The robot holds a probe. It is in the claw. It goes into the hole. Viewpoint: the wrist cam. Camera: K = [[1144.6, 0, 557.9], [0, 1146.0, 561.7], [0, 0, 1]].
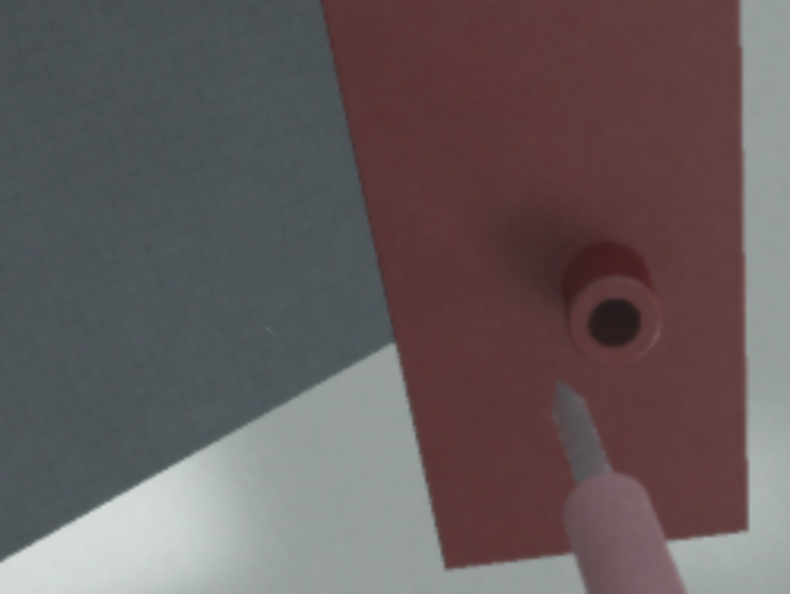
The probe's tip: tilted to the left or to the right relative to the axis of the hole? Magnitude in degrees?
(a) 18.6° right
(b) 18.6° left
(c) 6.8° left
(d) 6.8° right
c
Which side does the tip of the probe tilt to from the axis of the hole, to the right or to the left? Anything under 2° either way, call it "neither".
left
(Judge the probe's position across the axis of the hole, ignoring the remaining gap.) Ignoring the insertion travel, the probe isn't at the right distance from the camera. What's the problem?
It's too far from the camera.
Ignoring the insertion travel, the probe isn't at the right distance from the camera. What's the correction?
Bring it closer to the camera.
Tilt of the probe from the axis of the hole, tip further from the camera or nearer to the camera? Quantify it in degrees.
nearer, 5.5°
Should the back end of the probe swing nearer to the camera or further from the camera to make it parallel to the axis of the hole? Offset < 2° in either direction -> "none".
nearer
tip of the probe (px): (558, 381)
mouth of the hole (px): (614, 323)
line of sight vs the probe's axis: 33.9°
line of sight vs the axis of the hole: 25.9°
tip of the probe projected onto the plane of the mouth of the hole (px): (558, 375)
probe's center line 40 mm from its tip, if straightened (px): (583, 570)
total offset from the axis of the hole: 10.1 mm
